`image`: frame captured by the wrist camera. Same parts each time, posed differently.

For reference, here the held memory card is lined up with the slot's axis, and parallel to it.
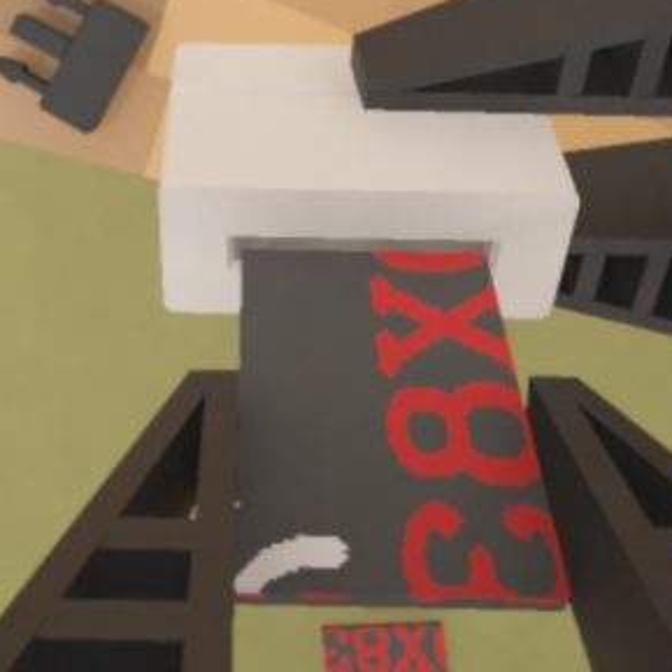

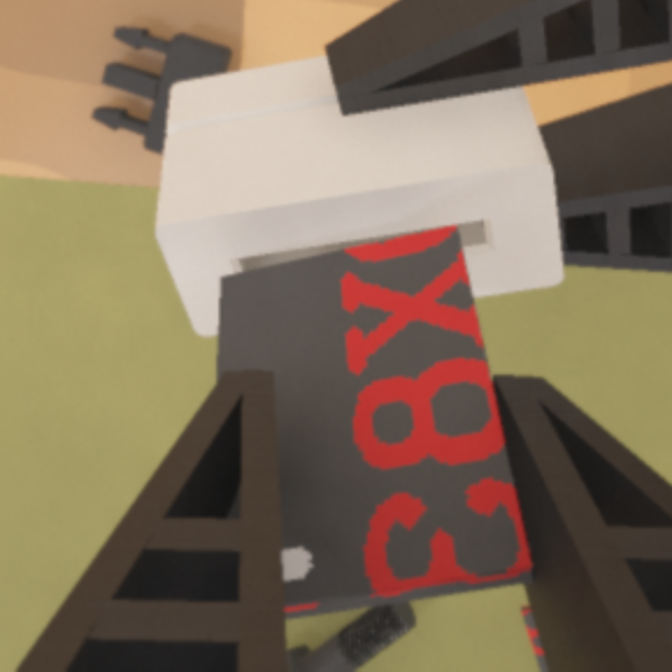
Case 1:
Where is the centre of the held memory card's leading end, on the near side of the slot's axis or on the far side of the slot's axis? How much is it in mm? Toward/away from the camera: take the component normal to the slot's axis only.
4 mm to the near side

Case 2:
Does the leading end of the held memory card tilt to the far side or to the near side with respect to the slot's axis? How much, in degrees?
0 degrees

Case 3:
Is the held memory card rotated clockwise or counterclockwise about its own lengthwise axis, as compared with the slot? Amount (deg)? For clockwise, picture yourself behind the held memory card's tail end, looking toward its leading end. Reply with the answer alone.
5 degrees counterclockwise

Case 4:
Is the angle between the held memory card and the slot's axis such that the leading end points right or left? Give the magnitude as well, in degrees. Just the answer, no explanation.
0 degrees
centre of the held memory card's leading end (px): [338, 256]
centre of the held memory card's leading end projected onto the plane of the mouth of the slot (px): [336, 233]
